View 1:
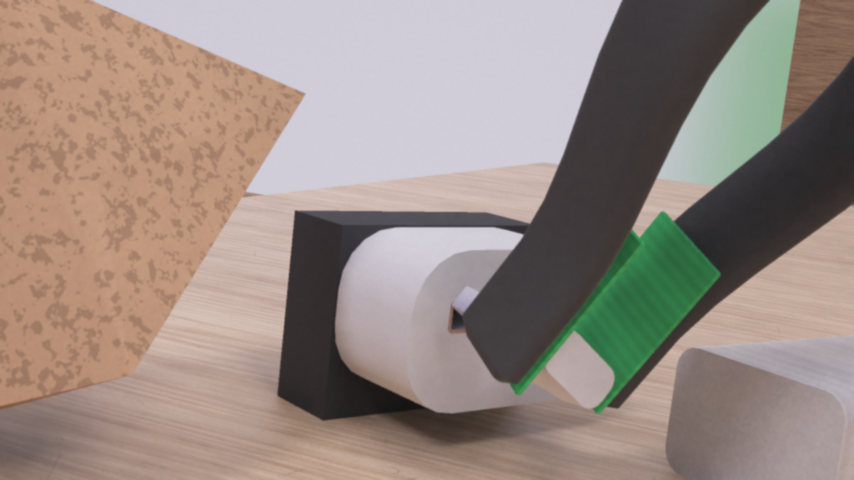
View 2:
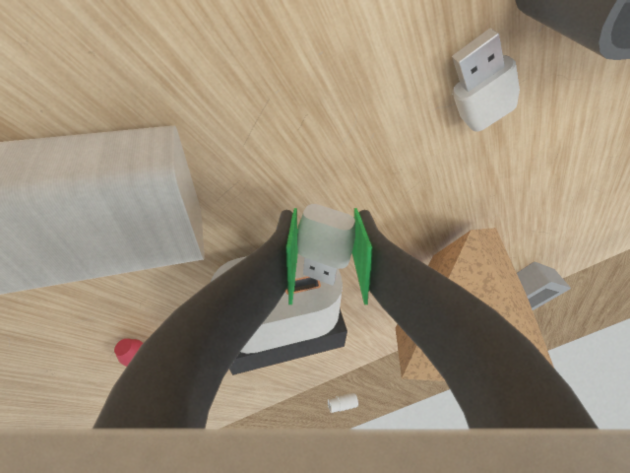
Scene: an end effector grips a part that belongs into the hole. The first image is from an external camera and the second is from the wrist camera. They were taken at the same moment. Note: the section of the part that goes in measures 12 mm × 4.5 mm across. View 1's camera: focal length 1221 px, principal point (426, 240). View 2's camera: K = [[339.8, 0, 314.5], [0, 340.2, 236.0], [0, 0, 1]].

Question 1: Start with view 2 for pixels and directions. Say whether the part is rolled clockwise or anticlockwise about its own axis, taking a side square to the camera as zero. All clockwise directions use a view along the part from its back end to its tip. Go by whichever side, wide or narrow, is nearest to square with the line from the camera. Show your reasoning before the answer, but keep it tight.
Across its tip, its midline runs from (304, 270) to (335, 281)
Square to the camera, that would run from (303, 273) to (336, 278)
So it's rolled about 14° clockwise
=> clockwise
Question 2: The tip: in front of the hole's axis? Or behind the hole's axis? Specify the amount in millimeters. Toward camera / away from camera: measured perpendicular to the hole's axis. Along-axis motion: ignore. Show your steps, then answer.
View 2: tip at (319, 276), hole at (302, 284)
View 1: tip at (477, 313), hole at (477, 315)
Let g be the gap along the axis, d the offset away from view 2's camera, and s the offset to the right in view 2
s ≈ 6.7 mm
In view 2 it looks 2.8 mm out along the axis: 0.52 g + 0.85 d - 0.04 s = 2.8
In view 1 it looks -0.1 mm out along the axis: 0.69 g + 0.04 d - 0.73 s = -0.1
Solving: g = 7.0 mm, d = -0.7 mm
=> in front, 0.7 mm
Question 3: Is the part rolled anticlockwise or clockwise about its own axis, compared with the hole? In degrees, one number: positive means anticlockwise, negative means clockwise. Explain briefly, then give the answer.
Across its tip, its midline runs from (304, 270) to (335, 281)
Matched to the hole, that would run from (304, 278) to (335, 273)
So it's rolled about 36° clockwise
=> -36
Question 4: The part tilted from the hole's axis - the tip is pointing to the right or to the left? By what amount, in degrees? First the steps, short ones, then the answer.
Tip at (319, 276)
20 mm back along its center line: (325, 237)
If it were straight, that would be at (321, 242)
The difference has a component of 4.8 px to the right
At about 3.08 px/mm, that's 4.8 / 3.08 = 1.6 mm
Its back end leans asin(1.6 / 20) = 5° that way, so its tip points to the left
=> left, 5°
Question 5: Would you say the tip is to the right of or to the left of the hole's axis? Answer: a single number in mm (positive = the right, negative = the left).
6.7
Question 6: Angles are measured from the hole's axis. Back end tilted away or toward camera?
away
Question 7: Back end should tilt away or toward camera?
toward
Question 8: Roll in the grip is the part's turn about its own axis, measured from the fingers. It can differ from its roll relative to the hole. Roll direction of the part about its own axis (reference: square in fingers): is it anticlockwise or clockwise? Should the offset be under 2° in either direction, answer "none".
clockwise
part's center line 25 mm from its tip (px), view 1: (564, 361)
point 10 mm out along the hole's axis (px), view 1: (513, 328)
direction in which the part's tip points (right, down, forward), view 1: [-0.52, -0.26, 0.81]
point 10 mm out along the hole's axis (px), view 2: (301, 269)
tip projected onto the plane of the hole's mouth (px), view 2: (319, 286)
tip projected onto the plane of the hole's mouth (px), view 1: (452, 304)
